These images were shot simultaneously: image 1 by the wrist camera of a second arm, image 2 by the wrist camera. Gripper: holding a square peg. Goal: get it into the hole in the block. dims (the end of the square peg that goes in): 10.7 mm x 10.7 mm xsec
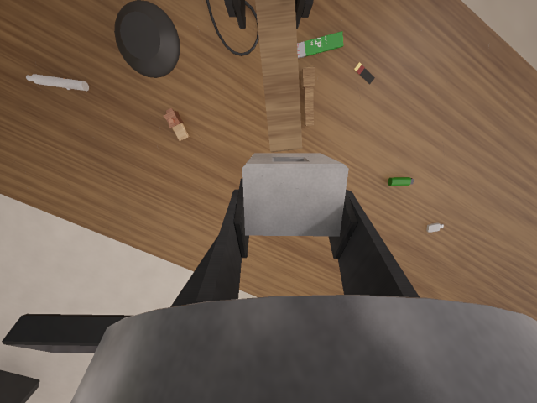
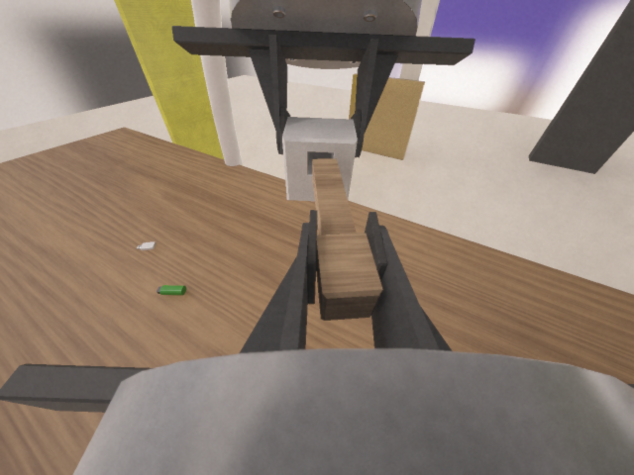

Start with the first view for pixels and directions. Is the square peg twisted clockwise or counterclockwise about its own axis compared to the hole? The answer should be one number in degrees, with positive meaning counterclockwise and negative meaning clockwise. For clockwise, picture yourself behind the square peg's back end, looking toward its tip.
1

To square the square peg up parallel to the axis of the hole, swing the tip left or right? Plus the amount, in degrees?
6 deg left

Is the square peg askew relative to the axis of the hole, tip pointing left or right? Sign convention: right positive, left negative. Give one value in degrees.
6

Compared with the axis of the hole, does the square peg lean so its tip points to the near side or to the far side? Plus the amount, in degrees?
0 deg

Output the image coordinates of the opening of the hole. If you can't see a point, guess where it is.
(289, 159)

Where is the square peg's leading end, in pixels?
(285, 149)

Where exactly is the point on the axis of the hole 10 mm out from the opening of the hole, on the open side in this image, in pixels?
(290, 129)

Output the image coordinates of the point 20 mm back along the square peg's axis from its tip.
(280, 87)

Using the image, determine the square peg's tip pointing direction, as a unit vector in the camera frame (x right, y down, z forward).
[0.10, 0.94, 0.32]

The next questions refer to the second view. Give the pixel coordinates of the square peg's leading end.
(324, 169)

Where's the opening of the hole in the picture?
(320, 164)

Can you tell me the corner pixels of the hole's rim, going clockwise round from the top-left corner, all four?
(307, 152), (333, 153), (331, 175), (307, 175)

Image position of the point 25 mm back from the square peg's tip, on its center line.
(330, 203)

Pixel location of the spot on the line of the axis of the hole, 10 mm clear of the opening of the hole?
(320, 176)

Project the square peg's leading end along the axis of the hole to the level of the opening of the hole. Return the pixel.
(324, 165)

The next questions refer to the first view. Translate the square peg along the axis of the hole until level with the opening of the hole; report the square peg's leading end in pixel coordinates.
(284, 159)
